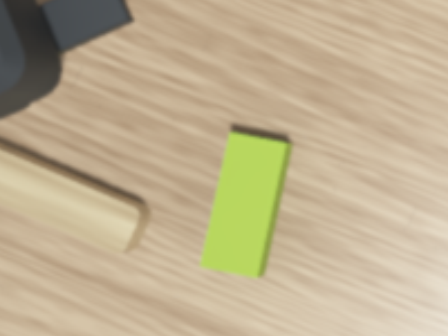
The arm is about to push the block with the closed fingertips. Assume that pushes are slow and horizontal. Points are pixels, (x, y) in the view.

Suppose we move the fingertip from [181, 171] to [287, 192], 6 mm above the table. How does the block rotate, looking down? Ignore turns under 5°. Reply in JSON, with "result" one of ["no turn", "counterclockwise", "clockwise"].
{"result": "clockwise"}
